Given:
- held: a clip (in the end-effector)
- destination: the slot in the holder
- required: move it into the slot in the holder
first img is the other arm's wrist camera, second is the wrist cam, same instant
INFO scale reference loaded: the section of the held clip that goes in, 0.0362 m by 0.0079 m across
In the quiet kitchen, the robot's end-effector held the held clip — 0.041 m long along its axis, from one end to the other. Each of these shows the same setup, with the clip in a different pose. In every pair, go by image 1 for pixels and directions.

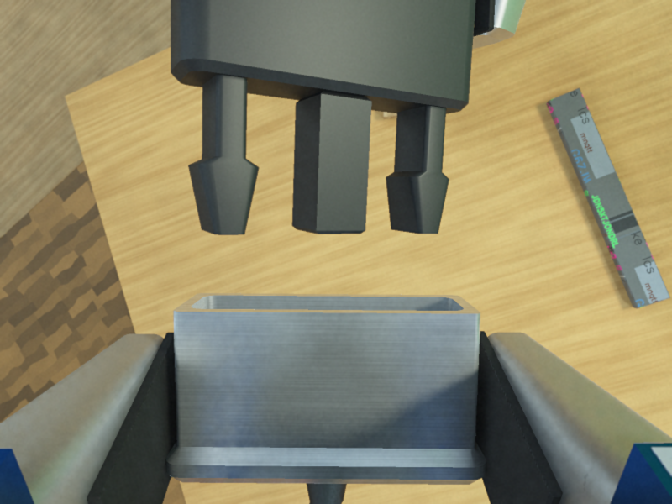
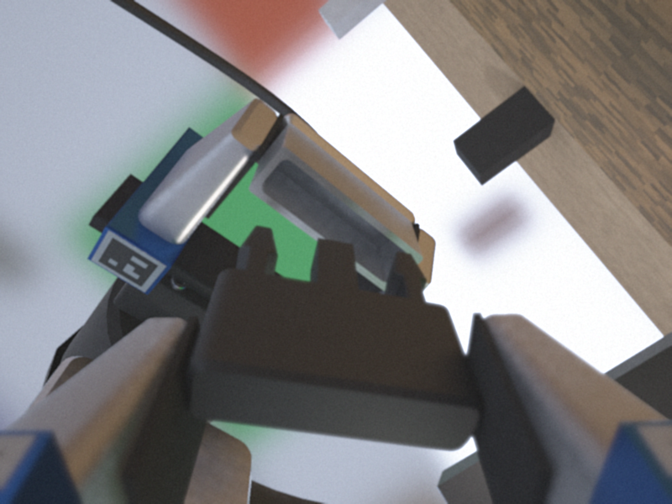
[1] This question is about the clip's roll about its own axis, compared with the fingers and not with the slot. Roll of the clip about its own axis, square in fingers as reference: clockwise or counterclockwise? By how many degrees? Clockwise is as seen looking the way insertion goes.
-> Clockwise, 13°
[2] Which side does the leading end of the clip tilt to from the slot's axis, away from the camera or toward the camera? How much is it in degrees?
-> Away, 1°
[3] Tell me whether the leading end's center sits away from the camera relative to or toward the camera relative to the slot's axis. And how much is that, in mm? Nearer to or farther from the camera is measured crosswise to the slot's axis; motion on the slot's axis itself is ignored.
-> Toward, 3 mm
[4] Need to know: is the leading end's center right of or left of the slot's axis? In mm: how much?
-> 0 mm
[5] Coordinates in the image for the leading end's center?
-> [327, 231]

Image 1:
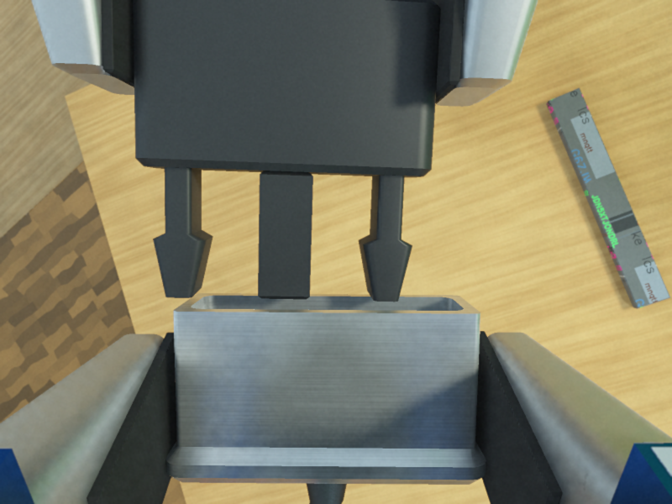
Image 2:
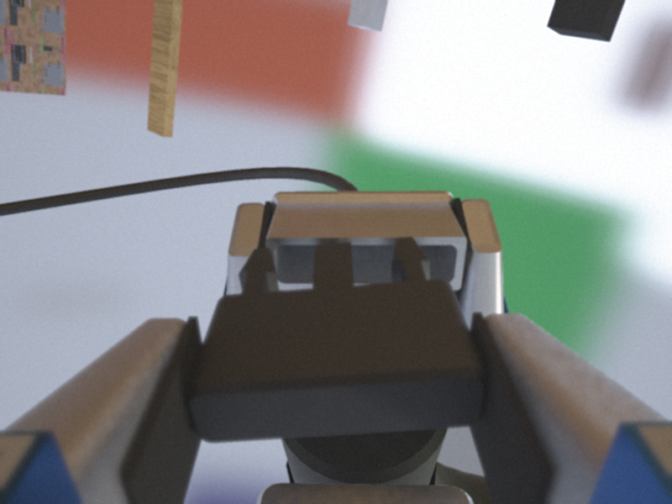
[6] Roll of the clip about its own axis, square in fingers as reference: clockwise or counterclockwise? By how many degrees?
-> Counterclockwise, 4°
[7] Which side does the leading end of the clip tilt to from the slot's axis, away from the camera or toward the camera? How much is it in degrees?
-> Away, 1°
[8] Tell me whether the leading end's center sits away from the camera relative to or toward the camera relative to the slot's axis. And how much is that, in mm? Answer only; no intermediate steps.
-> Away, 2 mm
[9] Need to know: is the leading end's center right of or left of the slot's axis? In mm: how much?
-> Left, 6 mm
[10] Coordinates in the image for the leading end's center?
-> [284, 293]

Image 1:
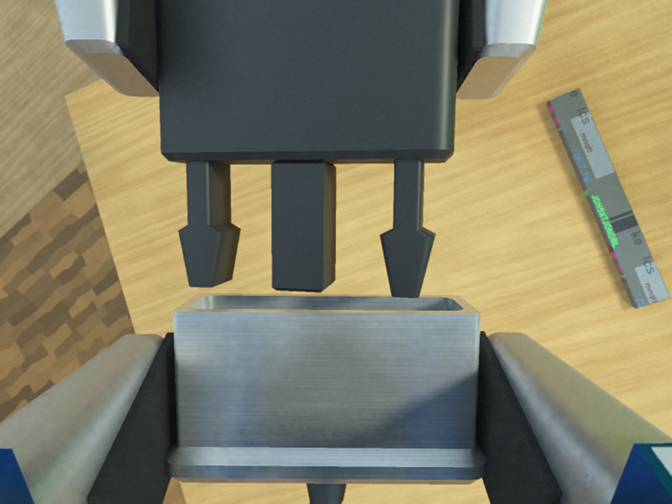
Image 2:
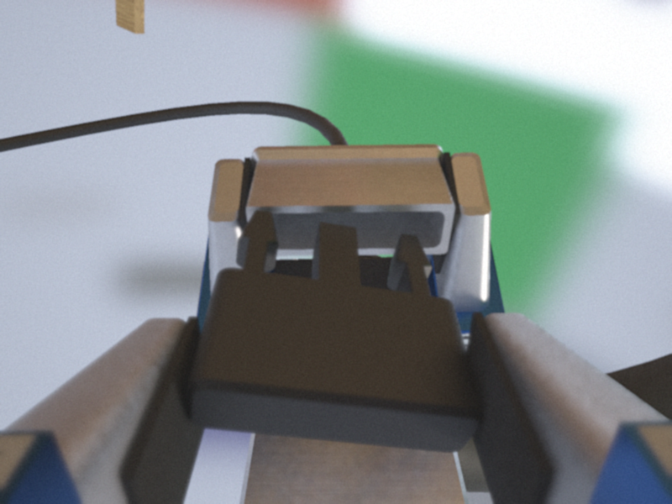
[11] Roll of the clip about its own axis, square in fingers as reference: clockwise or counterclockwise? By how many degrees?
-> Clockwise, 12°
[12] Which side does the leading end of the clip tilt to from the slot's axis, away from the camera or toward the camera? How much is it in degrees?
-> 0°
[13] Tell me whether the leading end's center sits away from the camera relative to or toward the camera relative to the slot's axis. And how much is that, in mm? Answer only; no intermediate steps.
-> 0 mm
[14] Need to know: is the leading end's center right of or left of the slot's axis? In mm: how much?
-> Left, 3 mm
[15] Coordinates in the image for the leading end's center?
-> [305, 287]

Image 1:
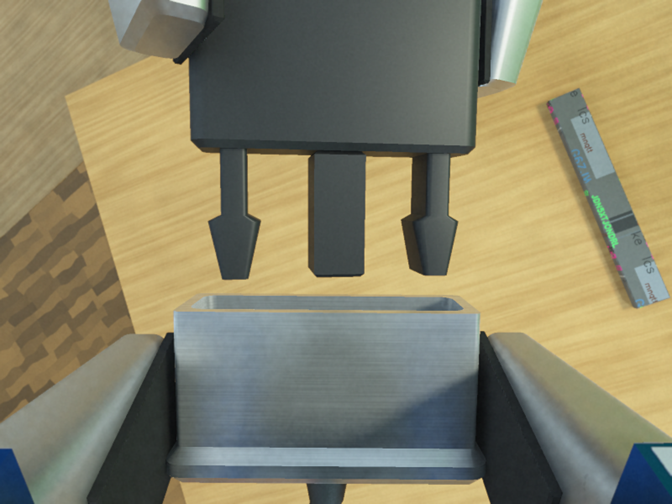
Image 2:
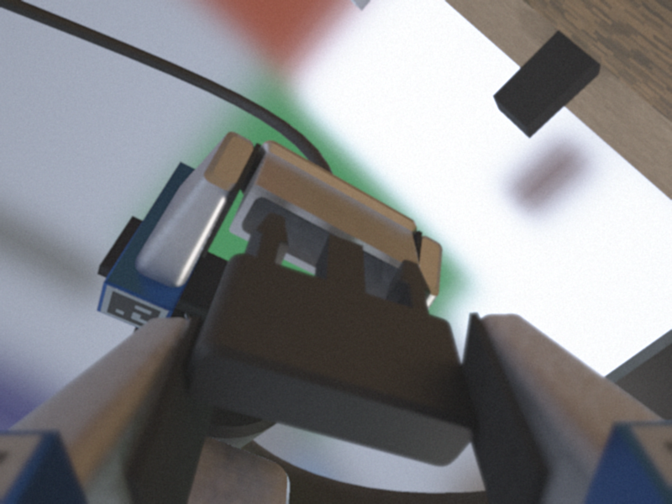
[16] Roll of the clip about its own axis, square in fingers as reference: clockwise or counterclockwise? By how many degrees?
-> Clockwise, 22°
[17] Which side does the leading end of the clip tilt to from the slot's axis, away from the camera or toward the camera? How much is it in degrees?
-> 0°
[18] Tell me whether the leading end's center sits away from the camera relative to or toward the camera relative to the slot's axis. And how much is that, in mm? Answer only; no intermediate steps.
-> Away, 3 mm
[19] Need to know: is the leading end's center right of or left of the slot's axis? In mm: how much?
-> Right, 1 mm
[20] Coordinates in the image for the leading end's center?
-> [334, 273]

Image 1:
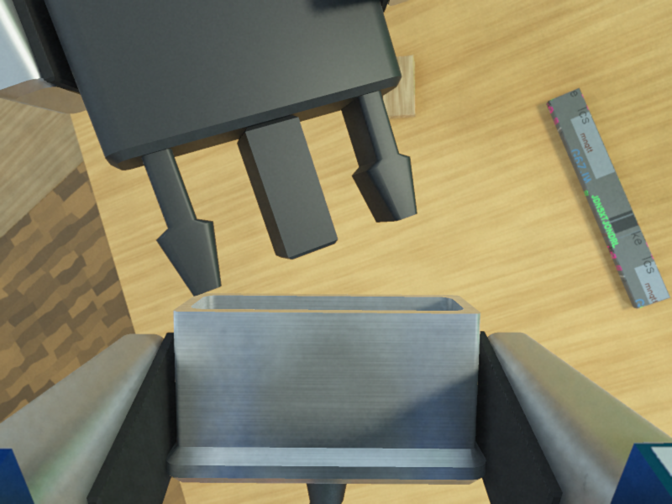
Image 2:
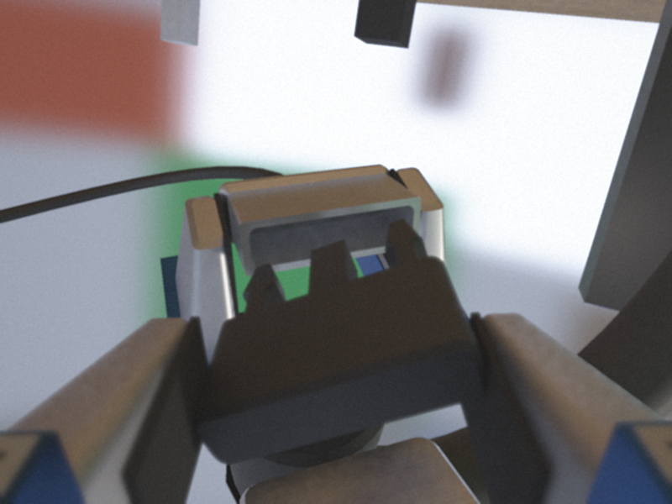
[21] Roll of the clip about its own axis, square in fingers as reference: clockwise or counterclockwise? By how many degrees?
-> Counterclockwise, 20°
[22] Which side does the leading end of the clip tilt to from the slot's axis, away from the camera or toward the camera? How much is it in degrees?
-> Away, 1°
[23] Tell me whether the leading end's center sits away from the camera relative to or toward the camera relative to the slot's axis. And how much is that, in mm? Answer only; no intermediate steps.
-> Toward, 1 mm
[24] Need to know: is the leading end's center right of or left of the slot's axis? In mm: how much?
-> Left, 3 mm
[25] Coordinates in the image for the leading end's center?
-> [306, 251]
